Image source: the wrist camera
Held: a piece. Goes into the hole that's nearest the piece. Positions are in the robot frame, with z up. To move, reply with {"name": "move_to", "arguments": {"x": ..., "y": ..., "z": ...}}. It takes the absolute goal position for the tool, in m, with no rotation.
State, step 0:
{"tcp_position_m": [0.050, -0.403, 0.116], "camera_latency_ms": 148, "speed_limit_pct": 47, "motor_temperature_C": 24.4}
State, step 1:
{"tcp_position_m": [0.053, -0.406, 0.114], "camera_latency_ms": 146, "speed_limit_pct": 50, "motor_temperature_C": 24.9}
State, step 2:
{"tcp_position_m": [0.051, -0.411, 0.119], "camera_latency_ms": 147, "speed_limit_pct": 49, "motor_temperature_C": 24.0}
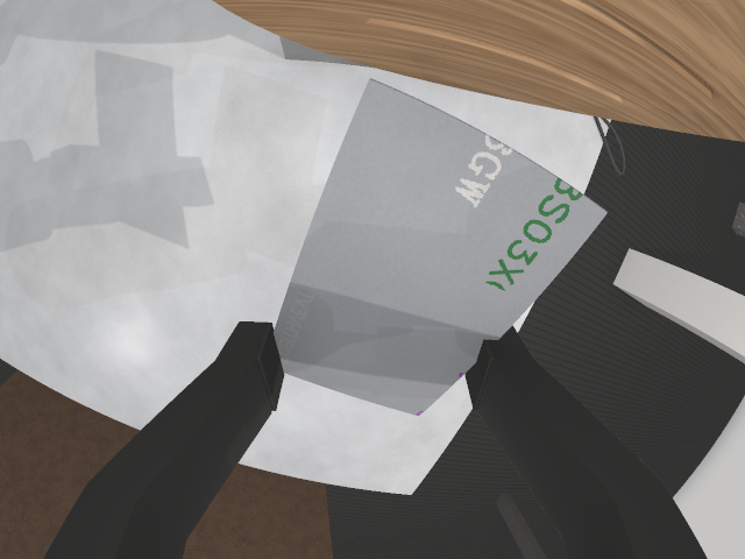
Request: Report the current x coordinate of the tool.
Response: 0.051
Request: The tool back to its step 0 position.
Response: {"name": "move_to", "arguments": {"x": 0.050, "y": -0.403, "z": 0.116}}
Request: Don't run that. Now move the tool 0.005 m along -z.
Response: {"name": "move_to", "arguments": {"x": 0.051, "y": -0.411, "z": 0.114}}
